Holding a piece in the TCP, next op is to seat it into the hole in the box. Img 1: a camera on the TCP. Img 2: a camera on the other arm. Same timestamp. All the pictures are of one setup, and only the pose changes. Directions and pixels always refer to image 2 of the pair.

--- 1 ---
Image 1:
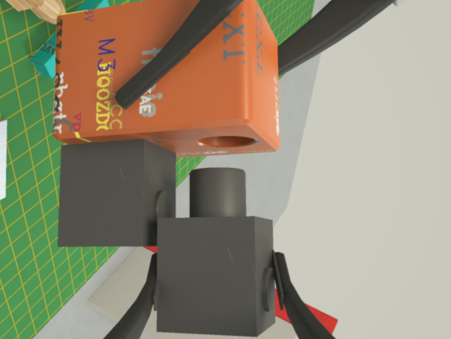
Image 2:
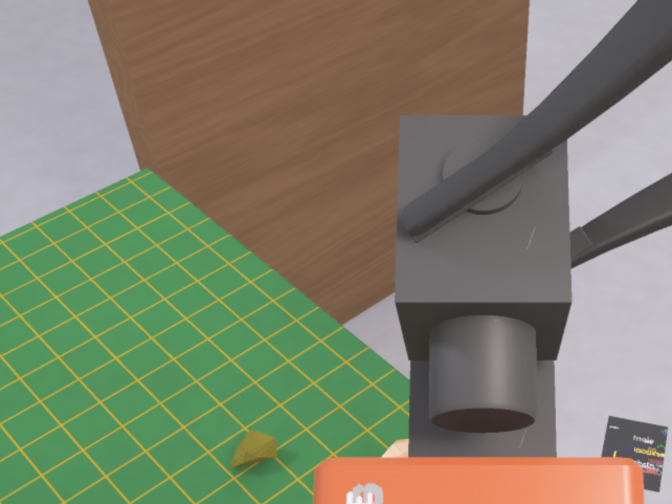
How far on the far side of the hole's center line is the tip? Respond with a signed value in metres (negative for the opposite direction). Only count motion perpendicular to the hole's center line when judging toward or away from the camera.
0.0032
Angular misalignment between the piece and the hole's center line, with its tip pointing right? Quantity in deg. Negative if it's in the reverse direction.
0
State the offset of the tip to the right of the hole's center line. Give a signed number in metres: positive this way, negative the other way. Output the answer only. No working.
0.0000
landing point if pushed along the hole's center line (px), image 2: (483, 476)
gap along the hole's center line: 0.0097 m

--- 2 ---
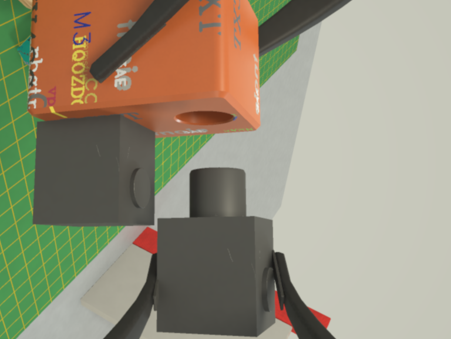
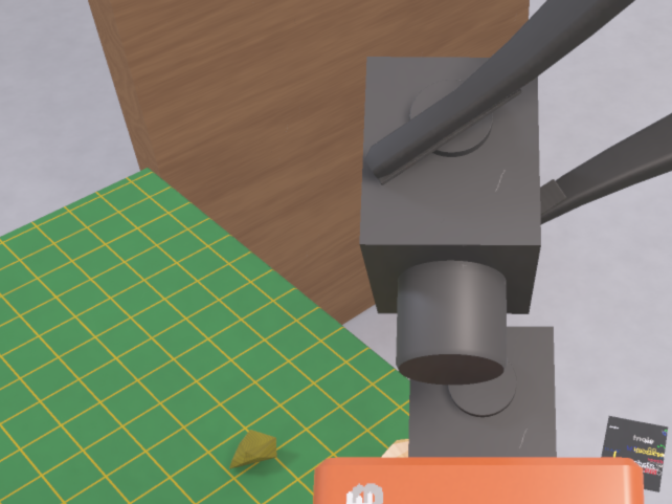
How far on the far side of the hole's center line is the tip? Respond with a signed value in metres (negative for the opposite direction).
-0.0027
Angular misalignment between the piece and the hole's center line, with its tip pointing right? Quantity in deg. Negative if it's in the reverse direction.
0
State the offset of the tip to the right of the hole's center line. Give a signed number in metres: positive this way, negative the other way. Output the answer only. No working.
-0.0054
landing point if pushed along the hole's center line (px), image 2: (450, 470)
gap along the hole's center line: 0.0171 m

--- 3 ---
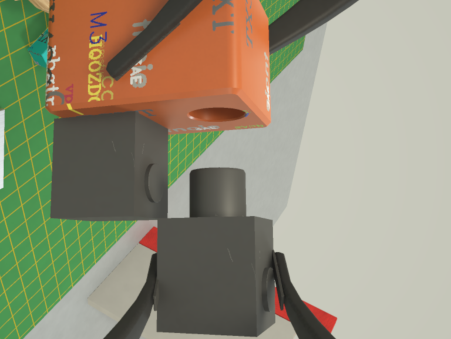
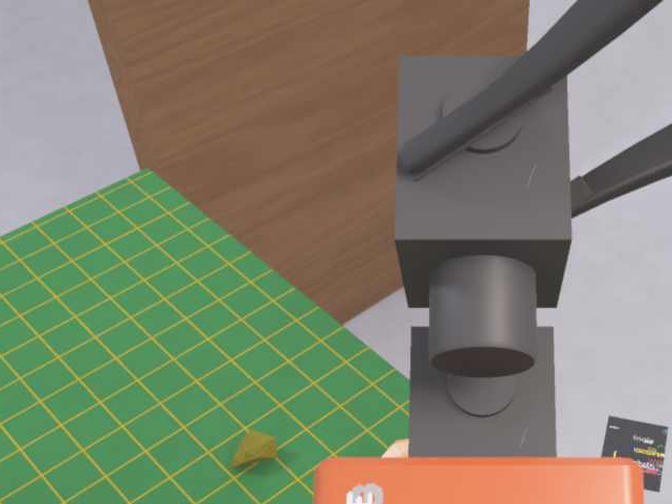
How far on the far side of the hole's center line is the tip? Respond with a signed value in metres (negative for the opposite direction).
0.0000
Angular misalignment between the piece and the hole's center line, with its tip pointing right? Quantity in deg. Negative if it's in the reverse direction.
0
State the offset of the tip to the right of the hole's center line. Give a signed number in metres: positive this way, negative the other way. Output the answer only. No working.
0.0000
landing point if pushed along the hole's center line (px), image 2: (483, 473)
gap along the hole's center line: 0.0193 m

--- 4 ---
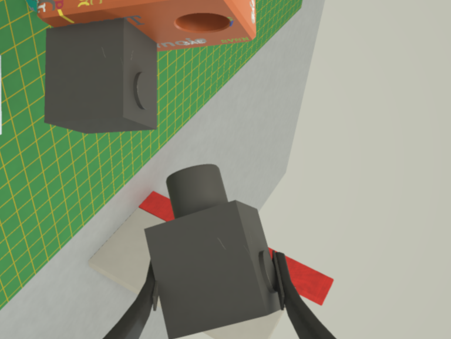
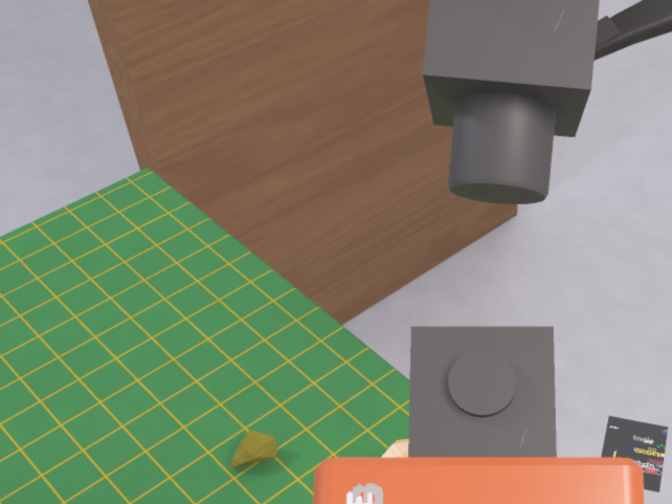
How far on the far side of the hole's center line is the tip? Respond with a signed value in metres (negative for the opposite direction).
0.0033
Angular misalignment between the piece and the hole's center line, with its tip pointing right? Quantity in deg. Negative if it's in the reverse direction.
-6
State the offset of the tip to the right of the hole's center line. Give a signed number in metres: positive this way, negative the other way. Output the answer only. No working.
0.0028
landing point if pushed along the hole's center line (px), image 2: (499, 476)
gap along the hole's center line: 0.0534 m
